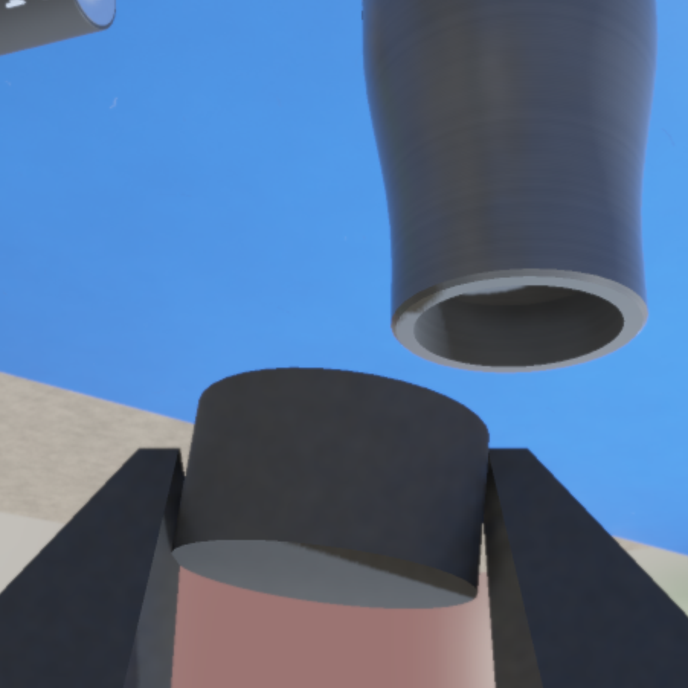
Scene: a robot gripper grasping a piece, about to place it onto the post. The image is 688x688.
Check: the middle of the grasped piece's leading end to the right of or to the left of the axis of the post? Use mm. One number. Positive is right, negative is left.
-22.5
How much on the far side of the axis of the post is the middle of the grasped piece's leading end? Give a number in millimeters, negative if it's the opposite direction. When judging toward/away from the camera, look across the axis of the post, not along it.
-3.2
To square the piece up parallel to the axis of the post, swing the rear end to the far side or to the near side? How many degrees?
2° to the far side
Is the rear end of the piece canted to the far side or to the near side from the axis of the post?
Near side
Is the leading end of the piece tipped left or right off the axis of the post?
Right
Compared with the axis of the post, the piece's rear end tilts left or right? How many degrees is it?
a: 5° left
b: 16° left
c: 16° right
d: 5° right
a
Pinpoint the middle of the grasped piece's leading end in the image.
(343, 423)
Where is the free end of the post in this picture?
(517, 329)
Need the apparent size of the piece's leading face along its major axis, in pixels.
292
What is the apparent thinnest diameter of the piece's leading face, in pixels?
95
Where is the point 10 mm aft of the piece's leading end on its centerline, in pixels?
(333, 499)
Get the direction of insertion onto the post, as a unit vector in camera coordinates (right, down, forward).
[0.03, -0.94, 0.33]
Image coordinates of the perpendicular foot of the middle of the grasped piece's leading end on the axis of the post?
(520, 430)
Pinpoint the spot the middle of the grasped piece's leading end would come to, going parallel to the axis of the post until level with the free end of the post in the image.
(345, 322)
